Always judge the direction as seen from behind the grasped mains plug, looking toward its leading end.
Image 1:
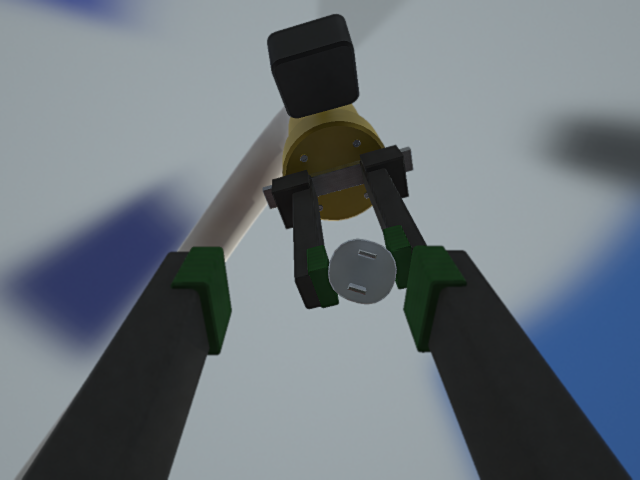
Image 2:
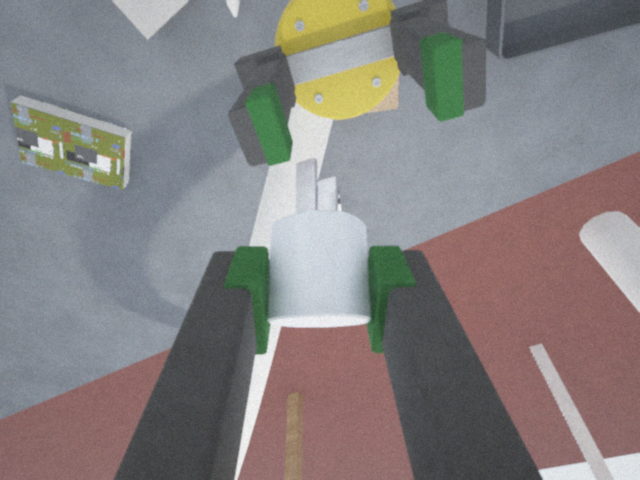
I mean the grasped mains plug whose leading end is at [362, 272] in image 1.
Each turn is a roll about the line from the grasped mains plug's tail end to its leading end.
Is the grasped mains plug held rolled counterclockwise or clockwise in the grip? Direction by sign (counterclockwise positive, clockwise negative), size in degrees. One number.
+31

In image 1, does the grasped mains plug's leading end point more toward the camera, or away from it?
toward
